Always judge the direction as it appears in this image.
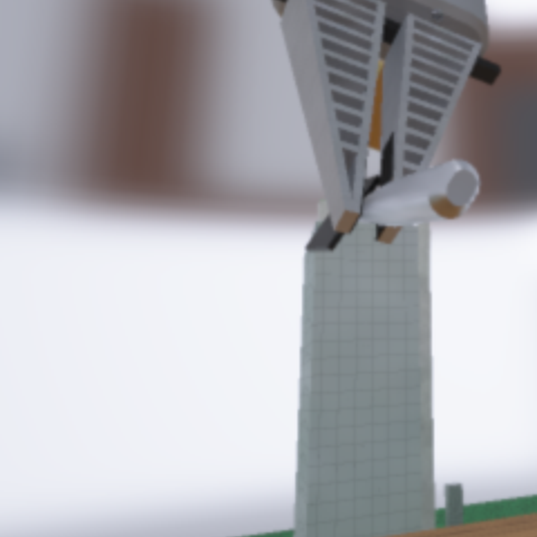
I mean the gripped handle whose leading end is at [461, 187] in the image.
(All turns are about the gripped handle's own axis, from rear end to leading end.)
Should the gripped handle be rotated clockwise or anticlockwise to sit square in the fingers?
Anticlockwise

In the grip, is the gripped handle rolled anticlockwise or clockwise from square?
Clockwise
